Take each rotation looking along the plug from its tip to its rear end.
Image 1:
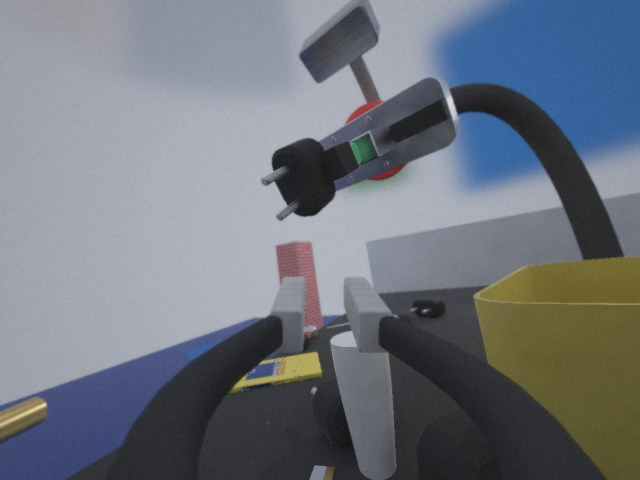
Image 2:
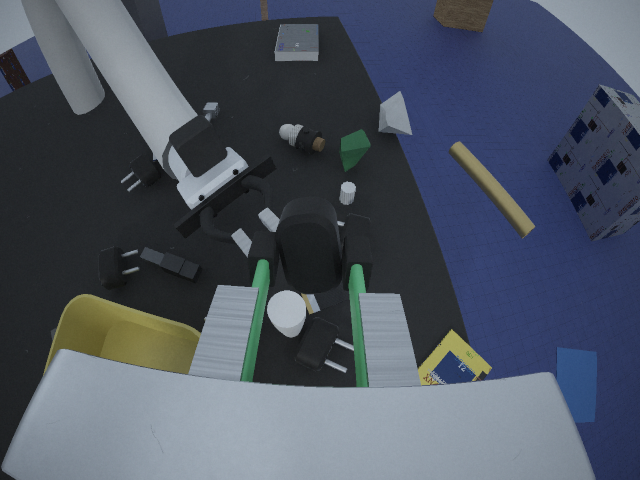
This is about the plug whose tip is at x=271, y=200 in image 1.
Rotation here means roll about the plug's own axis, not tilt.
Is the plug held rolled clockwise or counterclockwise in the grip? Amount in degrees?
12° clockwise

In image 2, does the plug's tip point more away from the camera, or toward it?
away

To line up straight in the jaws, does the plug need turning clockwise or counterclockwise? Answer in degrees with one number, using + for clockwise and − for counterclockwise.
-12
